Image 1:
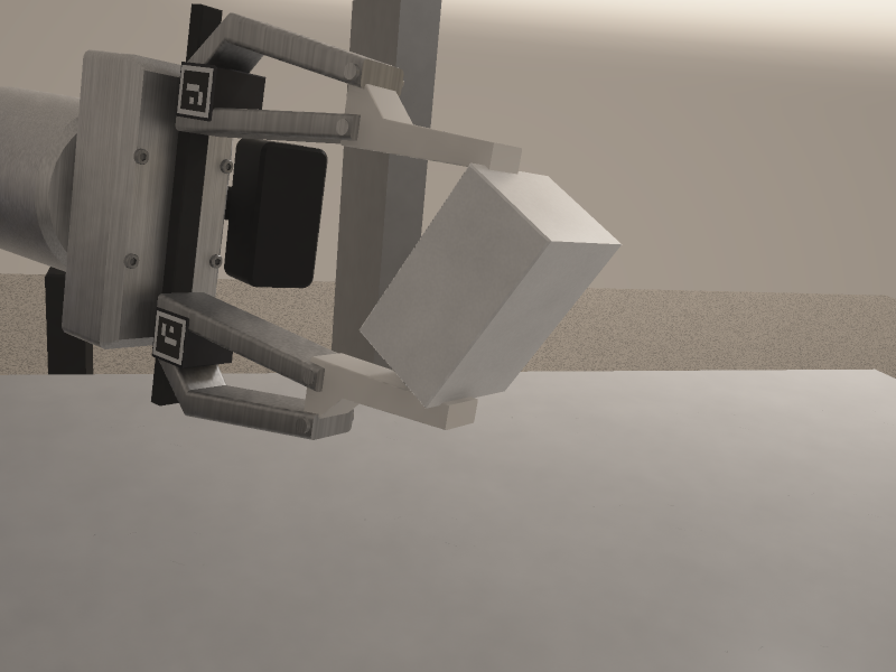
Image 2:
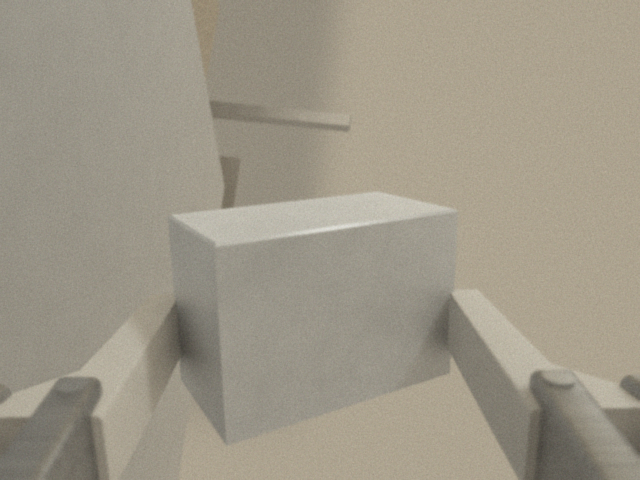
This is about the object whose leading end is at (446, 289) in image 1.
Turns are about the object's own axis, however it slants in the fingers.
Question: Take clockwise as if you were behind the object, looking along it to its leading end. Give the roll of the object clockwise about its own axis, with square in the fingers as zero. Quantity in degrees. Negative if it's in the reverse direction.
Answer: -29
